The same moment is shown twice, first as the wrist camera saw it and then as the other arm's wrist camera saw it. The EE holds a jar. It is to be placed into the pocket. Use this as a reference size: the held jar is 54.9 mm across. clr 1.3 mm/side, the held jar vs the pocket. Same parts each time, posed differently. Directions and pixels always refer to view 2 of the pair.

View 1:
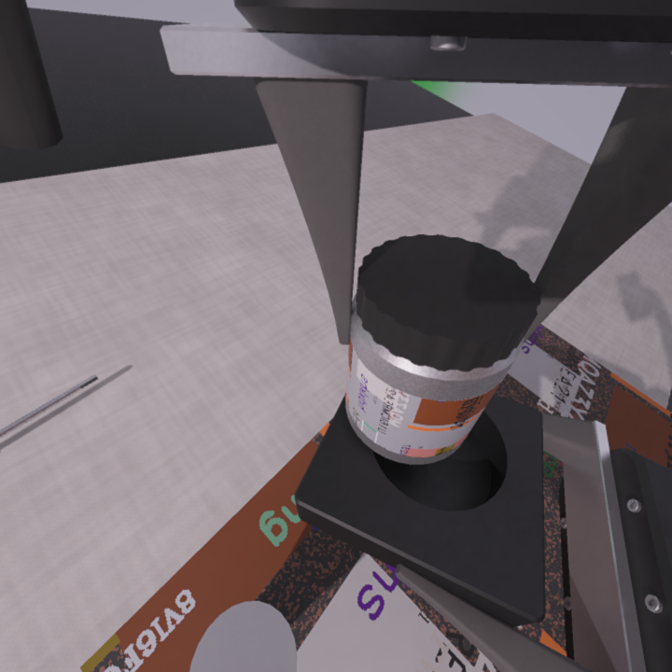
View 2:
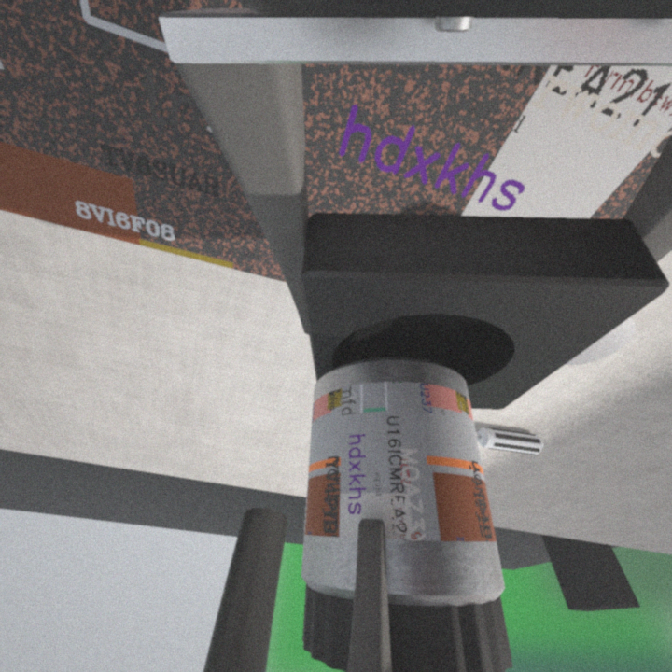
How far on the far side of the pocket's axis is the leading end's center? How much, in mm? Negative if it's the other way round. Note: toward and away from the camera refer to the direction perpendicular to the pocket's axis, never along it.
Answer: 14.6

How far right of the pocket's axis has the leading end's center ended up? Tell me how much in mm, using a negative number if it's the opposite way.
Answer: -11.2

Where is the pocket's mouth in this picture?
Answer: x=418, y=363

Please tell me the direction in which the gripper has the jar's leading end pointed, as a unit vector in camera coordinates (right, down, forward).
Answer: [0.03, -0.86, 0.51]

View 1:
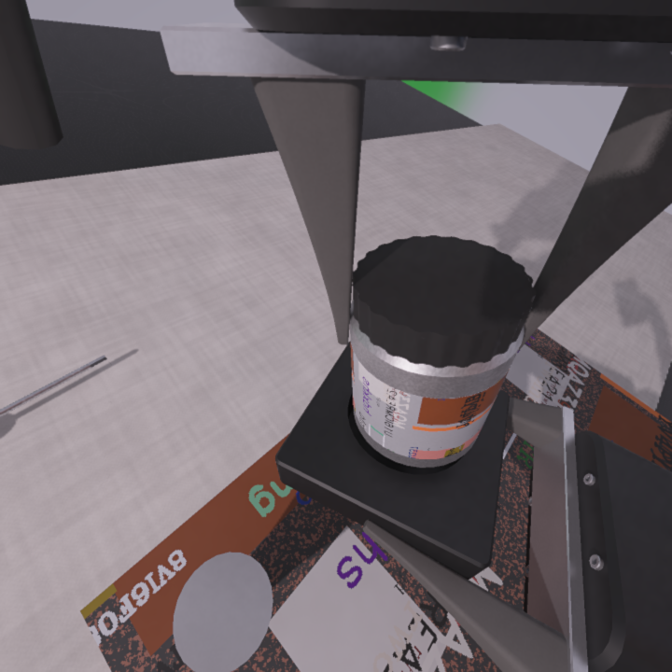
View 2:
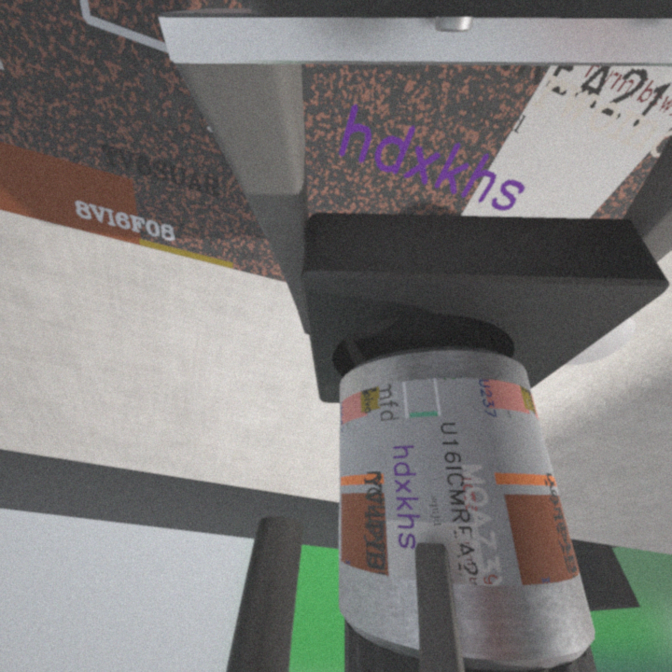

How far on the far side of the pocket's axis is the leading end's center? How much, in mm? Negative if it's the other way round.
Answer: -1.5

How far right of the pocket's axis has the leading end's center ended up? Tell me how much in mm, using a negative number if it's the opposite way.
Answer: 2.0

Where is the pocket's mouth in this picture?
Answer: x=418, y=363

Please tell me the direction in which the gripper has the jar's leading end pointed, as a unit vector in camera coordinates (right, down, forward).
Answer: [0.01, -0.90, 0.44]
